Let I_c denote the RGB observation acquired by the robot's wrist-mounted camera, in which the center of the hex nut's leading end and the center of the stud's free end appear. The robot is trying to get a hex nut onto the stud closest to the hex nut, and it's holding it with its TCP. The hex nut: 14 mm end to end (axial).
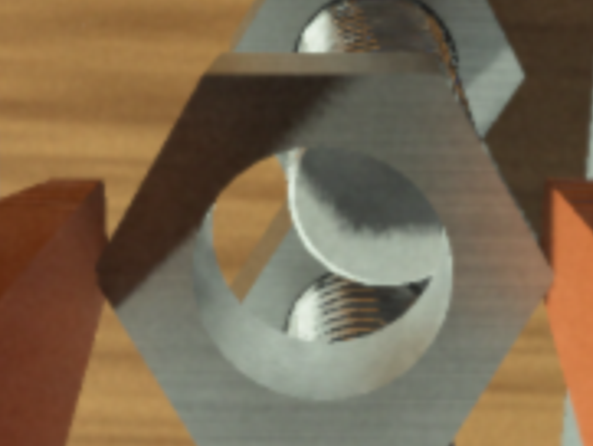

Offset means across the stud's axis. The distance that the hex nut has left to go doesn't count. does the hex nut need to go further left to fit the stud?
no

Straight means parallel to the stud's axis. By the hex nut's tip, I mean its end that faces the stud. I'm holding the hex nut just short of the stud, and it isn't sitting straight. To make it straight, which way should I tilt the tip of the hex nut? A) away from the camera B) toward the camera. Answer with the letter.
B

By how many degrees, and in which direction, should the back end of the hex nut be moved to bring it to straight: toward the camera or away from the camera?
7.4°, away from the camera
